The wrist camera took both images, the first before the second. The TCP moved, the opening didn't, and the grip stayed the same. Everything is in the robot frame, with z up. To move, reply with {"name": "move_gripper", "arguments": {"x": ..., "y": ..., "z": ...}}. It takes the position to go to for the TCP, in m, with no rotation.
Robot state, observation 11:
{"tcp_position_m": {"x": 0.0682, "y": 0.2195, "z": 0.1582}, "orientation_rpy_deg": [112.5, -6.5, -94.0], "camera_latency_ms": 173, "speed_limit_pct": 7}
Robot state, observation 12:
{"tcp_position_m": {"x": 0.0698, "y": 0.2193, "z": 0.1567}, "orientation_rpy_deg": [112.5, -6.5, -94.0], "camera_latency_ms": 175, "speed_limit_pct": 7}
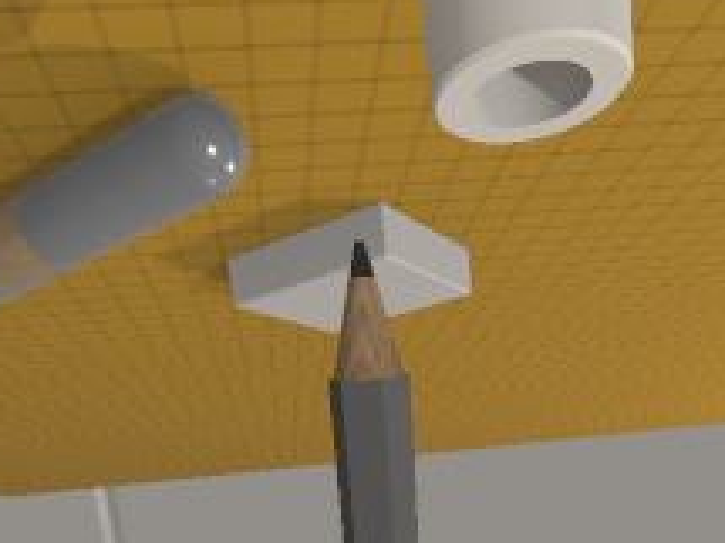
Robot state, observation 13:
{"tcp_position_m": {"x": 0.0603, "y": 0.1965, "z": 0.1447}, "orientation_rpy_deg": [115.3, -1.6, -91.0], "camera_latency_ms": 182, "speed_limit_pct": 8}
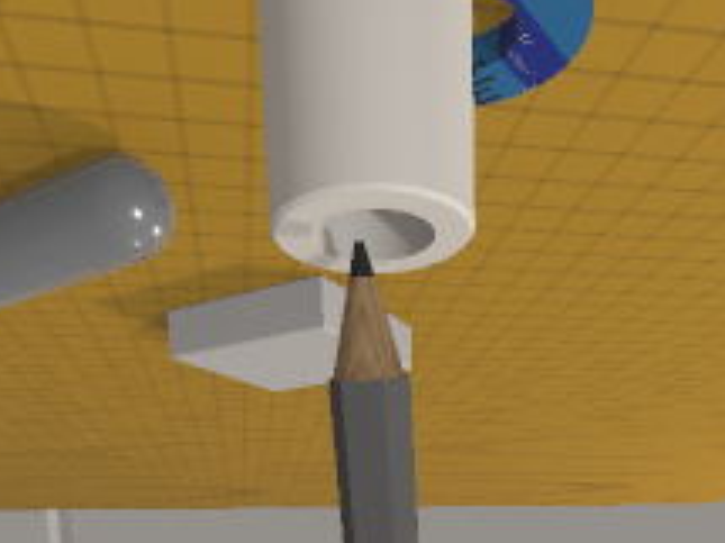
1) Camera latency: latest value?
182 ms

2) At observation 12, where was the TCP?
{"x": 0.0698, "y": 0.2193, "z": 0.1567}
